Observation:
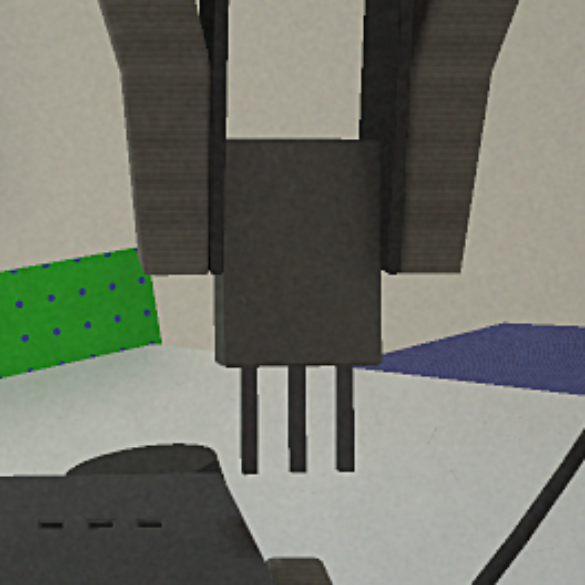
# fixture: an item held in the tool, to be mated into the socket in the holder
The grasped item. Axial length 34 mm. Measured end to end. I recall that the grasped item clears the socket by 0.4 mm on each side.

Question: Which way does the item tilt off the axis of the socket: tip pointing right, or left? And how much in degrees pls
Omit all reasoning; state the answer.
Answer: 1° right
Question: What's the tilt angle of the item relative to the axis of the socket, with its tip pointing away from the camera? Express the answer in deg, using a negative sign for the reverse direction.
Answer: -6
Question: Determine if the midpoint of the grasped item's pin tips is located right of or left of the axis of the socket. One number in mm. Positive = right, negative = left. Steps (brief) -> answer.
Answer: Tip at [297, 472], socket at [101, 523]
Gap along the axis ≈ 4.9 mm
Pushed straight in, it lands at [296, 518]
Its miss has a component of 195.6 px right
Scale that way ≈ 9.62 px/mm
Offset = 195.6 / 9.62 = 20.3 mm
Final answer: 20.3
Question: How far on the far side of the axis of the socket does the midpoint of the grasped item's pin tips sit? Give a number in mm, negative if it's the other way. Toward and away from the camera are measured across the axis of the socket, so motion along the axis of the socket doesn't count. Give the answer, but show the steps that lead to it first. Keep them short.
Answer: Tip at [297, 472], socket at [101, 523]
Gap along the axis ≈ 4.9 mm
Pushed straight in, it lands at [296, 518]
Its miss has a component of 9.3 px farther from the camera
Scale that way ≈ 3.05 px/mm
Offset = 9.3 / 3.05 = 3.0 mm
Final answer: 3.0
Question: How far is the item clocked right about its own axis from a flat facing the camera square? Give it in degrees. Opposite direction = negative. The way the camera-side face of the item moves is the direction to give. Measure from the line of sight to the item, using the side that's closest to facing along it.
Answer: 14
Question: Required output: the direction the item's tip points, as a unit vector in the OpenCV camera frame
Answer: [0.01, 1.00, 0.01]
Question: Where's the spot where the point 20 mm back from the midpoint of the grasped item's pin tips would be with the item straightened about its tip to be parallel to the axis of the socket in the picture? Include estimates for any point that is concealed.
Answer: [301, 281]
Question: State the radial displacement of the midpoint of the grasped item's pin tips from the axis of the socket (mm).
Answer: 20.5
